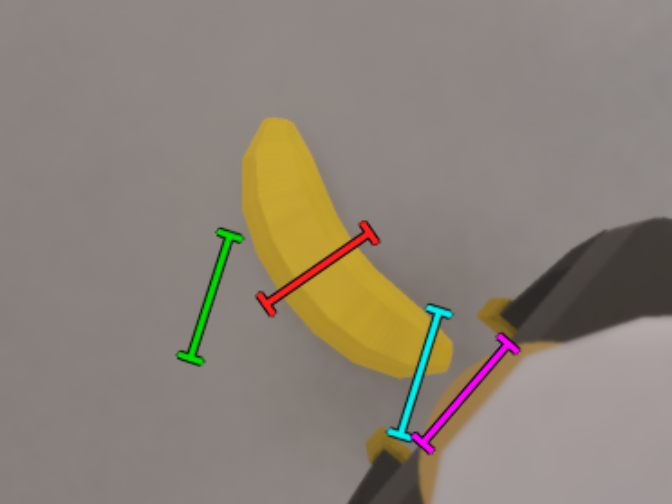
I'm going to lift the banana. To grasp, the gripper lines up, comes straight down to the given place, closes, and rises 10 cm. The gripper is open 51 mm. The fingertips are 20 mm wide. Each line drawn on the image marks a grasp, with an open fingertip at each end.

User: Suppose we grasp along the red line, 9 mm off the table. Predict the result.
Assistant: It's held firmly, and lifts cleanly.
